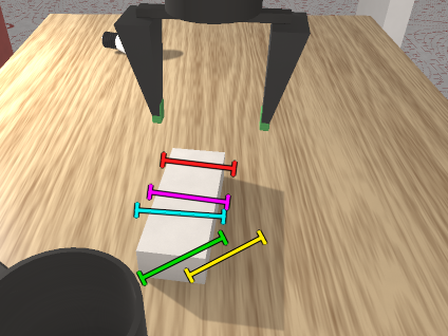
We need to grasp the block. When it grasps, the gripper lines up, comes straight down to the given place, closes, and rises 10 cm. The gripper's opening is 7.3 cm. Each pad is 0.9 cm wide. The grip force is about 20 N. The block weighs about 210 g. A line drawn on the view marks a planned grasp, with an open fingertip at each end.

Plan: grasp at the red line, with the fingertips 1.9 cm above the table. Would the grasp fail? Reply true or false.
false
